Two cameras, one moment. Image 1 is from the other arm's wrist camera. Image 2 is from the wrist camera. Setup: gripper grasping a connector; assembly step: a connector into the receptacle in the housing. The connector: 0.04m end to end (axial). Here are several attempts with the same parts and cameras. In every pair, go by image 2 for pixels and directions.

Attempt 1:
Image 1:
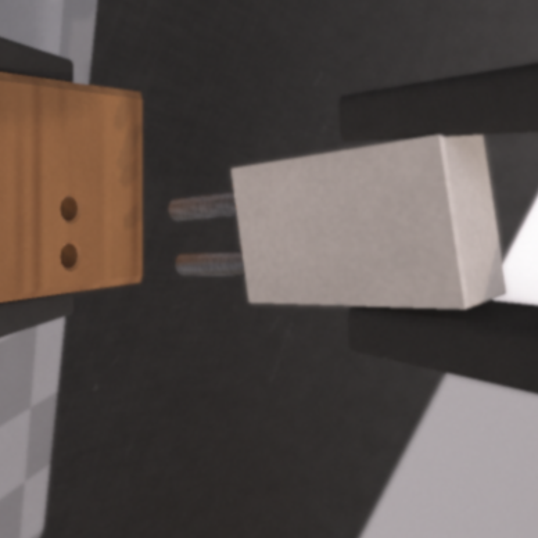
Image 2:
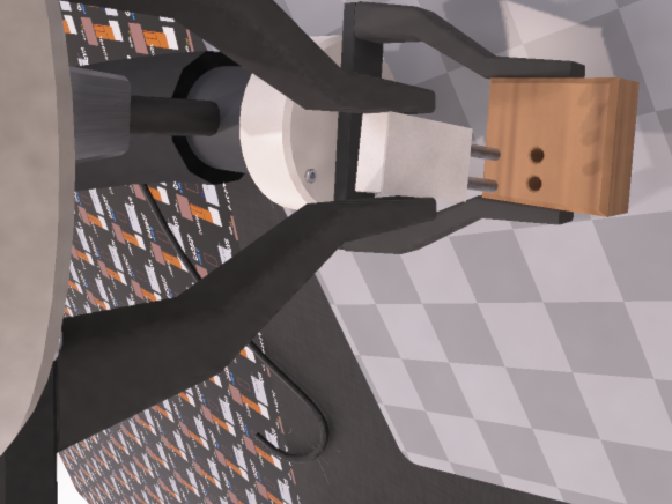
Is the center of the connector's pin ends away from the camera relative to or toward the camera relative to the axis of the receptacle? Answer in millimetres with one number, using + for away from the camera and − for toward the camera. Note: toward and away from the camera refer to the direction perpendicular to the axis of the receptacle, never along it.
-0.4
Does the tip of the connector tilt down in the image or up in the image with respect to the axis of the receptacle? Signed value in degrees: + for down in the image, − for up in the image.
7
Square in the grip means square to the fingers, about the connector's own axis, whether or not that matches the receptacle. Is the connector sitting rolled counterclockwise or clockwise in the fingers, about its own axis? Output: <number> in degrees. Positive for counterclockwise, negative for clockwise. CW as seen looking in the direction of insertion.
-1
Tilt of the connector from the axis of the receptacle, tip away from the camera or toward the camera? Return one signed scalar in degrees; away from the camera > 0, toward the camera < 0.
-7
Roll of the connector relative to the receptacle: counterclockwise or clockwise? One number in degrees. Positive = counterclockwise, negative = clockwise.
4
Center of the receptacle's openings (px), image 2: [535, 169]
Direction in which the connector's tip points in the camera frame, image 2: [0.76, 0.11, 0.64]

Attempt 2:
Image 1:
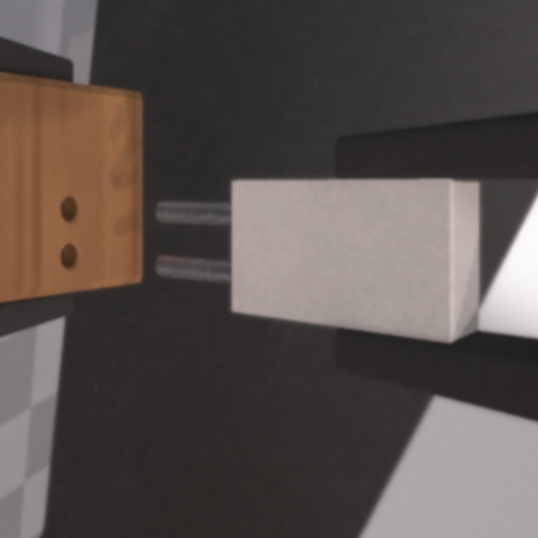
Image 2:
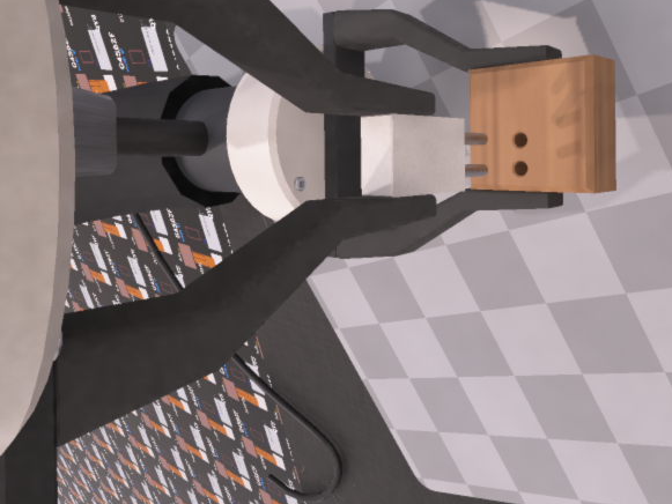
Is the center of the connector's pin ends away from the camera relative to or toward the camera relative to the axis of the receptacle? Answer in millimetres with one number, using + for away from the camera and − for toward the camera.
0.0
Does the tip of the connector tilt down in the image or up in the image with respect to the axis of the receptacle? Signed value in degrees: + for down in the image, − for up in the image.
0
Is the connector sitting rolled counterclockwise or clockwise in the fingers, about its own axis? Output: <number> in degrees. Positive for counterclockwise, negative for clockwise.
0
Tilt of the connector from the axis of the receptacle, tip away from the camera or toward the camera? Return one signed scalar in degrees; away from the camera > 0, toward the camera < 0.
0
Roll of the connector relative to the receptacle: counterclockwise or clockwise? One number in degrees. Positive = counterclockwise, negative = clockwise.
0
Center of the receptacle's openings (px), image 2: [519, 154]
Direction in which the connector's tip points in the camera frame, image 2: [0.68, -0.01, 0.74]
